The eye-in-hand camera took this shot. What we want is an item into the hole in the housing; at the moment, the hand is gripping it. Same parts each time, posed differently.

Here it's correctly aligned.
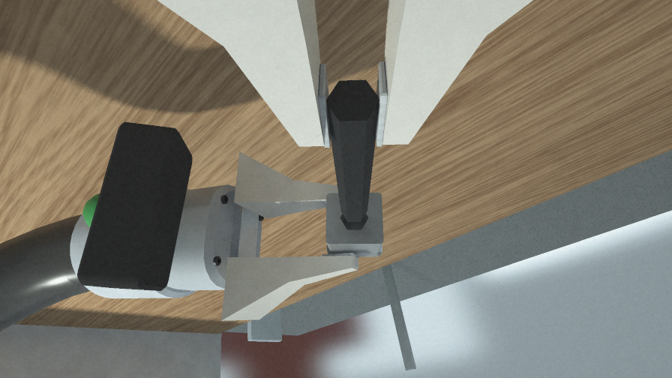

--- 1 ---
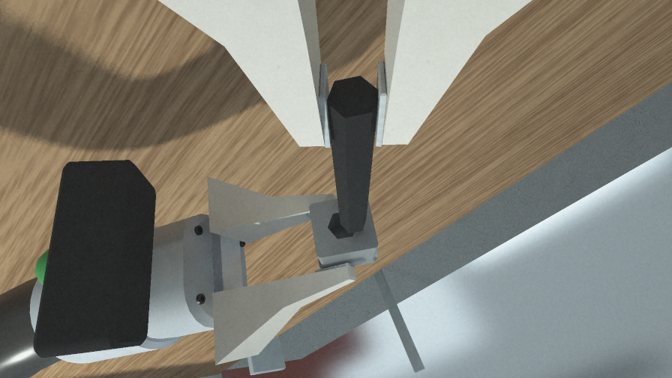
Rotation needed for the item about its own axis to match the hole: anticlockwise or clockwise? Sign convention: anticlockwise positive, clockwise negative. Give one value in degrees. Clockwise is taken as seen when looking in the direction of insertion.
-2
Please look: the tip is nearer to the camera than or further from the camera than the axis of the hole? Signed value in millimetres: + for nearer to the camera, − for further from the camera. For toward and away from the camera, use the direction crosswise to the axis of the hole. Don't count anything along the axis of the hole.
-1.1
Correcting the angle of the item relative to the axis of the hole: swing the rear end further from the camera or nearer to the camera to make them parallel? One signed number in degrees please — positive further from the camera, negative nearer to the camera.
-2
